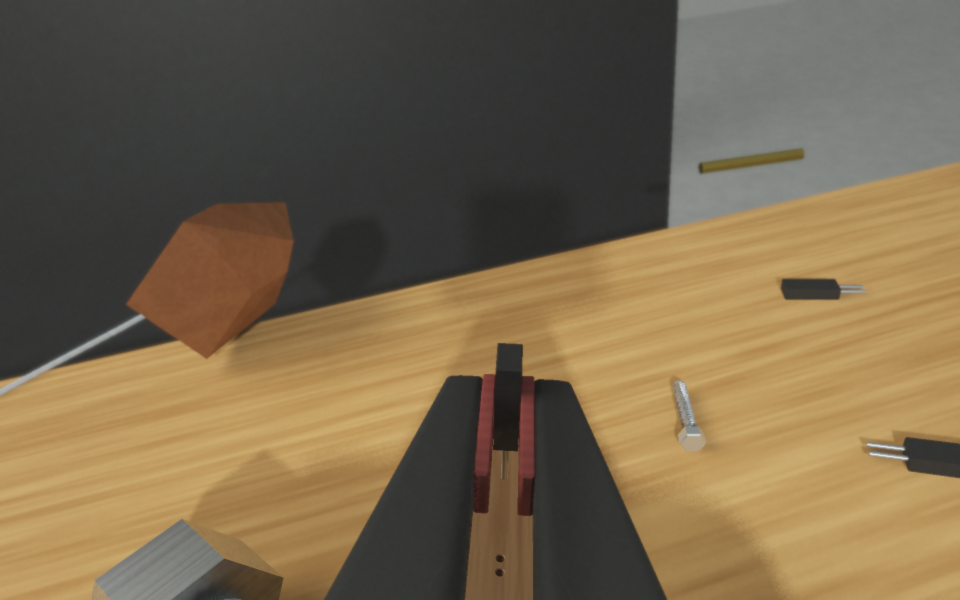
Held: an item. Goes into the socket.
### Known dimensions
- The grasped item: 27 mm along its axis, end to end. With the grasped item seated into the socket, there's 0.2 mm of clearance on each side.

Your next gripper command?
It's lined up and straight, so guide it straight in.

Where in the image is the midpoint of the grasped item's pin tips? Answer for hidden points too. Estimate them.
(504, 470)

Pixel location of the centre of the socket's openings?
(500, 565)

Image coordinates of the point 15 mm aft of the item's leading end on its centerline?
(507, 410)

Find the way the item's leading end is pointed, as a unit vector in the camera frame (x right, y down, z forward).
[-0.01, 0.86, 0.51]

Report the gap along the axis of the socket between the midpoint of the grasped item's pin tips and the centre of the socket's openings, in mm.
28

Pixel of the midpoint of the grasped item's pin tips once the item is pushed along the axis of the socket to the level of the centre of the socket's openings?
(500, 564)

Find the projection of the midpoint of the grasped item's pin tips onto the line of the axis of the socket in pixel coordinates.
(504, 470)

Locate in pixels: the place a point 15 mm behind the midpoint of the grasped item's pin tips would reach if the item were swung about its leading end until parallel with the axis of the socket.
(507, 410)
